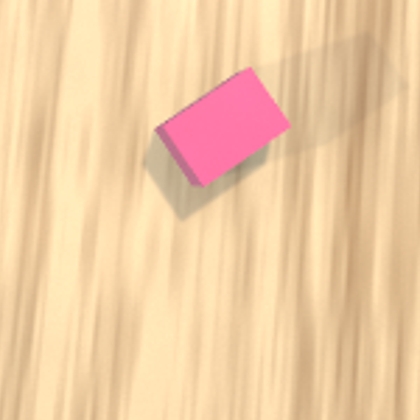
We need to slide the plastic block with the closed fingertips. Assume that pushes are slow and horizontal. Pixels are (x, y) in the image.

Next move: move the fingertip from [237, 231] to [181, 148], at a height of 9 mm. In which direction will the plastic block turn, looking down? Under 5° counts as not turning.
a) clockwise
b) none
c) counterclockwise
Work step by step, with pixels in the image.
In the image, it goes mostly up.
The center of mass is at [220, 127].
The push's line passes left of the center of mass.
Pushing up, left of the center of mass, turns it clockwise.
Answer: a
